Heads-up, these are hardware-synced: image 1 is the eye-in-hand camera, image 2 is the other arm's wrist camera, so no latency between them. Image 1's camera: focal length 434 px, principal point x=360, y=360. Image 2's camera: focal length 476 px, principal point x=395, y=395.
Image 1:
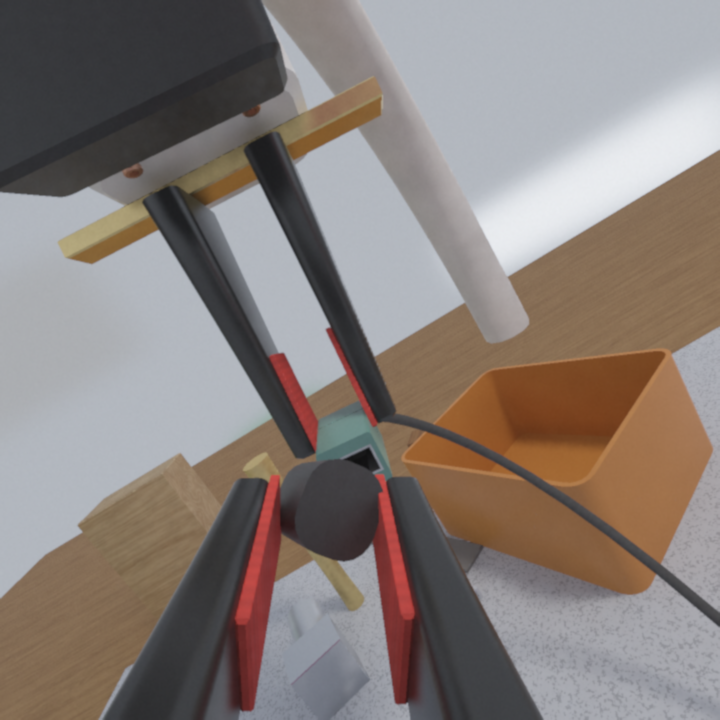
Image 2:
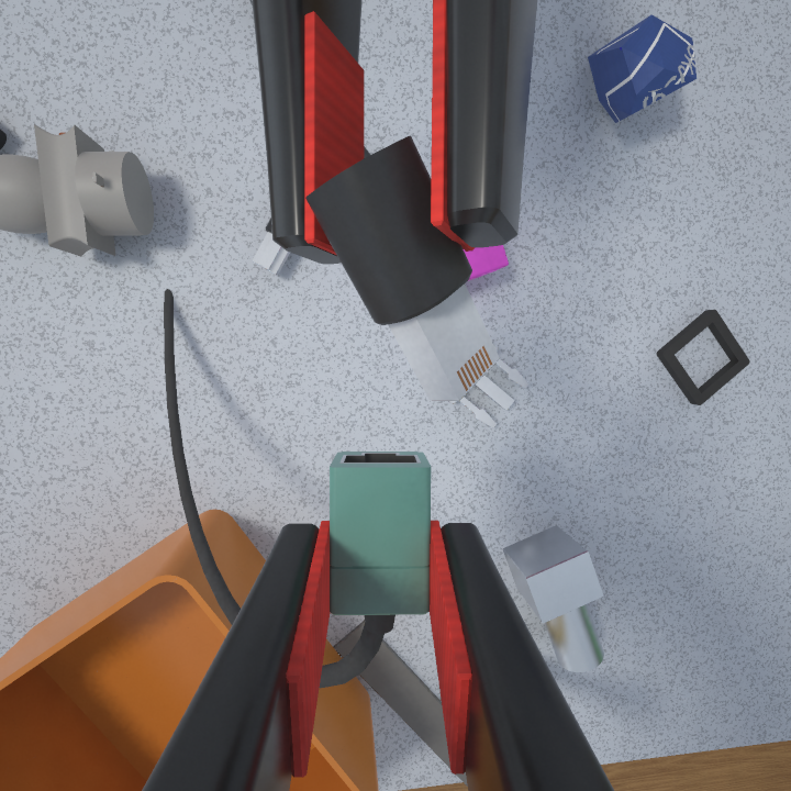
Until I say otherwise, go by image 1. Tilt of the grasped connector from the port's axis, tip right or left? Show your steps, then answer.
Tip at x=294, y=499
30 mm back along its center line: x=331, y=507
If it were straight, that would be at x=280, y=601
The difference has a component of 49.6 px right
At about 5.78 px/mm, that's 49.6 / 5.78 = 8.6 mm
Its tail end leans asin(8.6 / 30) = 17° that way, so its tip points left
=> left

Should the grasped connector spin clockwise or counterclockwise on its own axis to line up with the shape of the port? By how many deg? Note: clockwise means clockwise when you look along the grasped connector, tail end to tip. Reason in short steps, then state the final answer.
Across its tip, its midline runs from x=284, y=524 to x=303, y=476
Matched to the port, that would run from x=273, y=514 to x=314, y=485
So it's rolled about 37° counterclockwise
=> 37 degrees clockwise

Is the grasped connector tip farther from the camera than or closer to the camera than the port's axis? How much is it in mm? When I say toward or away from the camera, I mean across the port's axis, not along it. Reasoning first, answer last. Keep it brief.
Image 1: tip at x=294, y=499, port at x=354, y=467
Image 2: tip at x=465, y=380, port at x=380, y=458
Let g be the gap along the axis, d the offset away from image 1's camera, and s the offset to the right in image 1
s ≈ -15.1 mm
In image 1 it looks 5.9 mm out along the axis: 0.5 g + 0.86 d + 0.11 s = 5.9
In image 2 it looks 12.6 mm out along the axis: 0.98 g + 0.15 d + 0.08 s = 12.6
Solving: g = 14.0 mm, d = 0.7 mm
=> 0.7 mm farther

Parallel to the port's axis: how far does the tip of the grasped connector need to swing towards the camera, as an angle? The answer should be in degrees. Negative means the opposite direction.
31
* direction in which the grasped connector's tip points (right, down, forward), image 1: [-0.36, 0.25, 0.90]
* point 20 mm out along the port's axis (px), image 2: x=381, y=344
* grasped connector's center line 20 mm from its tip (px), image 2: x=409, y=269
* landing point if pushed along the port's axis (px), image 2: x=464, y=465
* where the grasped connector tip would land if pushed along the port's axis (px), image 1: x=298, y=469

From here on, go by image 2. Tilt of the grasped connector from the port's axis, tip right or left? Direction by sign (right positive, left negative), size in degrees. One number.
27

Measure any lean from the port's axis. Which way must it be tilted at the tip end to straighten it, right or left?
left
